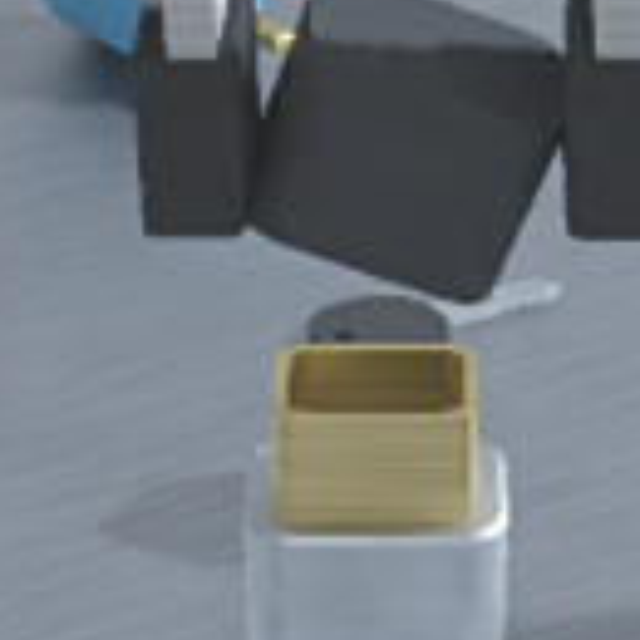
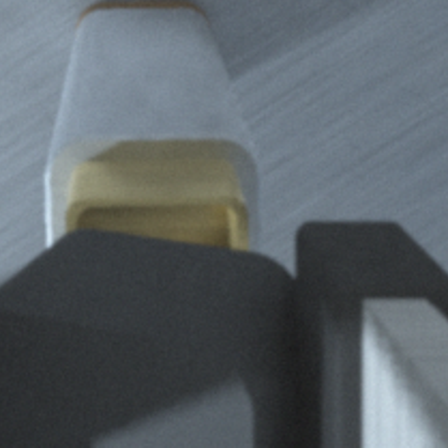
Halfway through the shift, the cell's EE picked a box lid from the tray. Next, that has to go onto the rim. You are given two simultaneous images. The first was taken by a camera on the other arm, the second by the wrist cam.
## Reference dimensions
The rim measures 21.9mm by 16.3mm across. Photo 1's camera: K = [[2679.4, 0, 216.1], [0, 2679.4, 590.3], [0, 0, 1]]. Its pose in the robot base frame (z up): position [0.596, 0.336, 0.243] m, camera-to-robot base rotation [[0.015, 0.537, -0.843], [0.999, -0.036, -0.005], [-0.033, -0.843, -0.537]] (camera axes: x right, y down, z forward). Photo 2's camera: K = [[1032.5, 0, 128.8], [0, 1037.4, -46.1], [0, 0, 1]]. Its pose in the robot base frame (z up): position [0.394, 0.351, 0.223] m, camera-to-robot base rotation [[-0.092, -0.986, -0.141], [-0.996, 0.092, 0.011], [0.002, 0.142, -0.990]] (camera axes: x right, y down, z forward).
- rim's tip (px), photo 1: (375, 380)
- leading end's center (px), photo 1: (367, 223)
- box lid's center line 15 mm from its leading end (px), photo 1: (419, 100)
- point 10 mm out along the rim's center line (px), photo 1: (375, 296)
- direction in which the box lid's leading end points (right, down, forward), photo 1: [-0.32, 0.75, 0.58]
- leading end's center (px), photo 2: (169, 344)
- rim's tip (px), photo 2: (157, 262)
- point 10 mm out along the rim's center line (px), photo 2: (159, 302)
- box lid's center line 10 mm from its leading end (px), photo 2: (136, 390)
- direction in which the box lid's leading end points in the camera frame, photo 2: [0.35, -0.08, 0.93]
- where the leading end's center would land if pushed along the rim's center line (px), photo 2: (163, 265)
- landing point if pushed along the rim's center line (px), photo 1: (368, 378)

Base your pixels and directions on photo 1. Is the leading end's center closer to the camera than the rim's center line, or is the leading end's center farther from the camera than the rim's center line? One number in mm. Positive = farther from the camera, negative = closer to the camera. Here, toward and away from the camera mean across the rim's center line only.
0.3

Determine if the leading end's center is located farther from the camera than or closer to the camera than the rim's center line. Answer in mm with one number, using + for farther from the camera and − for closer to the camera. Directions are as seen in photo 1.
0.3

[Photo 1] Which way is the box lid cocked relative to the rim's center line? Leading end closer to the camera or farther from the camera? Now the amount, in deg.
4° farther

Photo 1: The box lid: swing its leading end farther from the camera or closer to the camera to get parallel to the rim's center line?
closer

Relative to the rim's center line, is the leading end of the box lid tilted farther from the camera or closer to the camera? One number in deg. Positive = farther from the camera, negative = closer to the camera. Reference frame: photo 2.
5

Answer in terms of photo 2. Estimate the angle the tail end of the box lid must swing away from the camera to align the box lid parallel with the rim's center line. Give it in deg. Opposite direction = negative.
5
